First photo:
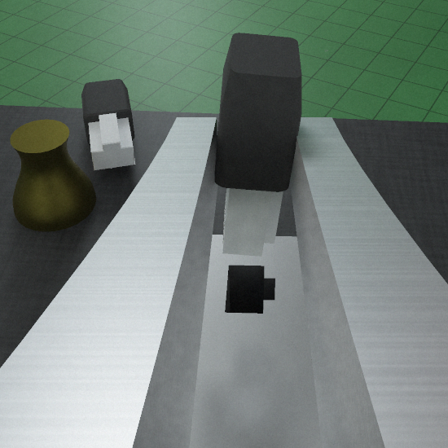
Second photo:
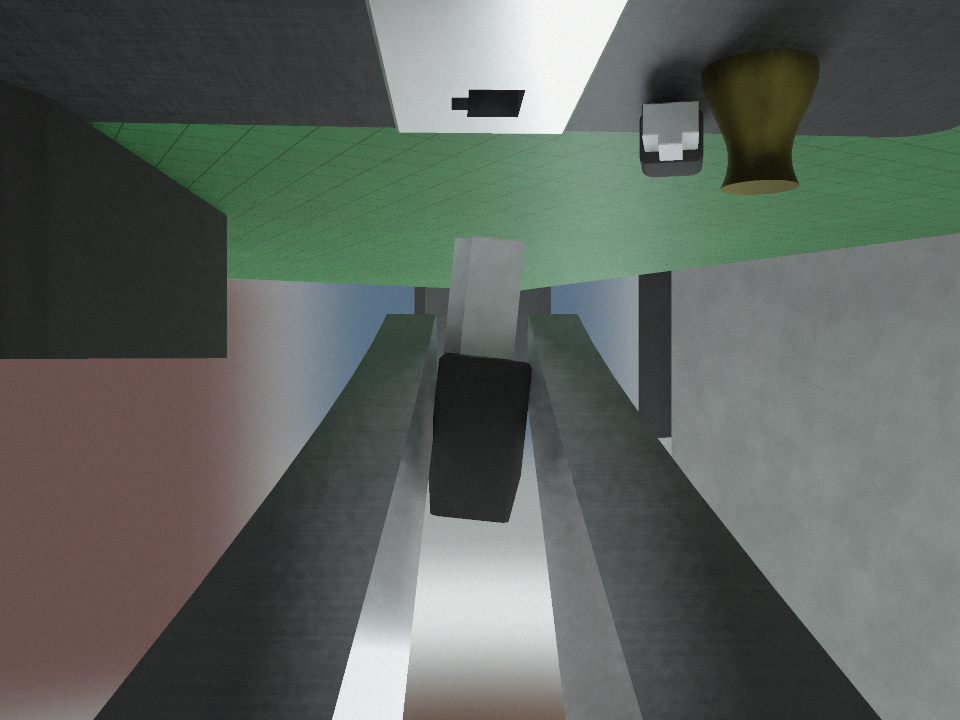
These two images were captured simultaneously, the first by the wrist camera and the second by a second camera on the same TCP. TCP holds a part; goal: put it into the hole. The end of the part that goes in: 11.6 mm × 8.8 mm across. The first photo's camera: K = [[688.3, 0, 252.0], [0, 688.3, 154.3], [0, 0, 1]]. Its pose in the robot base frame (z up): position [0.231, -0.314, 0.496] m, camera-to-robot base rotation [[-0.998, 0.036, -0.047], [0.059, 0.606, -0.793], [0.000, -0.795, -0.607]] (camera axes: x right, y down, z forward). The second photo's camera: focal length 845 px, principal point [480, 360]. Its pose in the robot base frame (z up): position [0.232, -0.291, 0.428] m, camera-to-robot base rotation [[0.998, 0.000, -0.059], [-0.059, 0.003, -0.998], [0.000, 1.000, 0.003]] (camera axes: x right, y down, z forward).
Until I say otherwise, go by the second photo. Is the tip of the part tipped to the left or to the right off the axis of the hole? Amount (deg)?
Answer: right, 6 degrees
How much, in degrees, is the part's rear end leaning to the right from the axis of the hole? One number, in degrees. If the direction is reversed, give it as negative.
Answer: -6
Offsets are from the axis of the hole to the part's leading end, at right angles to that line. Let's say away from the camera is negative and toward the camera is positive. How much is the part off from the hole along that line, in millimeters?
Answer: +4 mm
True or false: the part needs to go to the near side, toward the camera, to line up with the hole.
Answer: False
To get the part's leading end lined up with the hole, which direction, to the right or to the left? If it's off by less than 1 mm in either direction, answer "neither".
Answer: neither
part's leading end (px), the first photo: [242, 232]
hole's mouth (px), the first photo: [245, 288]
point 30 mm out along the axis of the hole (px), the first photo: [244, 168]
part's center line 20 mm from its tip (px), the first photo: [254, 138]
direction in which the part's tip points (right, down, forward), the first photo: [-0.10, 0.80, 0.59]
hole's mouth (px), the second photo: [494, 104]
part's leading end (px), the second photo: [497, 243]
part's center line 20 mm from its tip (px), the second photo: [481, 396]
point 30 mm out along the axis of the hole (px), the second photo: [494, 325]
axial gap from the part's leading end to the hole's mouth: 19 mm
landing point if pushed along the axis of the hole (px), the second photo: [497, 93]
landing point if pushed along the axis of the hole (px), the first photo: [243, 306]
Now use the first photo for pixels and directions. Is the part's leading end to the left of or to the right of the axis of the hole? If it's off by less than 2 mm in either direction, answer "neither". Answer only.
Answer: neither
